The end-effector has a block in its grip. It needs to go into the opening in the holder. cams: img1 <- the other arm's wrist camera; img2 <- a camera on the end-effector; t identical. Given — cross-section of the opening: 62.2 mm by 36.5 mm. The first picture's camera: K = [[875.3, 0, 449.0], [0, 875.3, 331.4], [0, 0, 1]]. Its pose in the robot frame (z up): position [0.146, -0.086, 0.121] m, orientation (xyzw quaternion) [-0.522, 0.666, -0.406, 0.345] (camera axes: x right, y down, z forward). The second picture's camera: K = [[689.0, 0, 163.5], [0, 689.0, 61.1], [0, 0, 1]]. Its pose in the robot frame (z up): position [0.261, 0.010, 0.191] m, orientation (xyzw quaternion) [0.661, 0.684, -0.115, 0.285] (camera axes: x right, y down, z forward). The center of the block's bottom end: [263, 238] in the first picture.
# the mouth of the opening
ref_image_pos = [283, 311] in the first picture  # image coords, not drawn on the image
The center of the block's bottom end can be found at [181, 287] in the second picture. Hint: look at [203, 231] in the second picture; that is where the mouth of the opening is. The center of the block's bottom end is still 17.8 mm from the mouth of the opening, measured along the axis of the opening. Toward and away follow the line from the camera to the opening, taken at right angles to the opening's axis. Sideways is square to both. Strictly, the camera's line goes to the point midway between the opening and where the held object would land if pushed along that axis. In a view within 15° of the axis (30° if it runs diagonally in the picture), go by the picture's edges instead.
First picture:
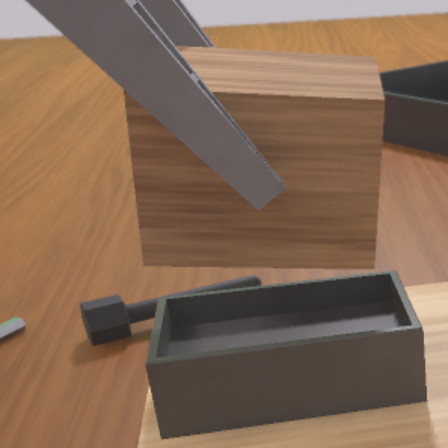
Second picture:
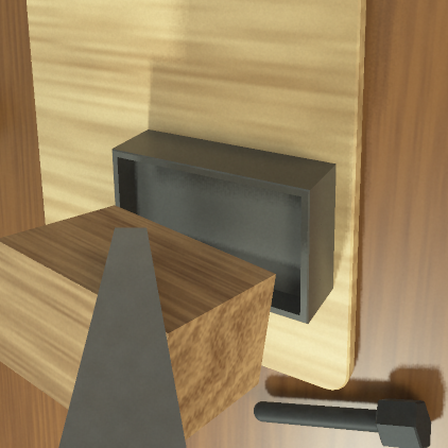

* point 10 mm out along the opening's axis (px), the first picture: [279, 276]
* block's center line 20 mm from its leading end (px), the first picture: [261, 167]
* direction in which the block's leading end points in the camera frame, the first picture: [-0.10, 0.82, 0.56]
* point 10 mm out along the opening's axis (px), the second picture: [186, 246]
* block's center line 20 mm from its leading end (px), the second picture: [134, 309]
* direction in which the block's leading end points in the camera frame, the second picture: [0.62, -0.03, 0.78]
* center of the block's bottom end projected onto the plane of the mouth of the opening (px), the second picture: [211, 258]
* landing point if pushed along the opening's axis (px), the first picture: [272, 300]

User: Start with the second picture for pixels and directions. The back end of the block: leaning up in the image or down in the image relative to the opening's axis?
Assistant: up

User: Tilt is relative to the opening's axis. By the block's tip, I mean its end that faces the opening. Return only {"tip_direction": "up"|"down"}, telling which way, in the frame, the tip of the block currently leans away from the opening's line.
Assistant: {"tip_direction": "down"}

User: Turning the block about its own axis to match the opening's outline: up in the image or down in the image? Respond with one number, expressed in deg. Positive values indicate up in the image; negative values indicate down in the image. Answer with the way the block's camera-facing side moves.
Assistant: 4

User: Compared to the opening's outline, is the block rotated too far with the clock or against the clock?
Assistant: with

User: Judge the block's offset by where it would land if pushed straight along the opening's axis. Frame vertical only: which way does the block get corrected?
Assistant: Toward the top

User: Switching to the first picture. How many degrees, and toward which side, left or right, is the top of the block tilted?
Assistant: 6 degrees, right
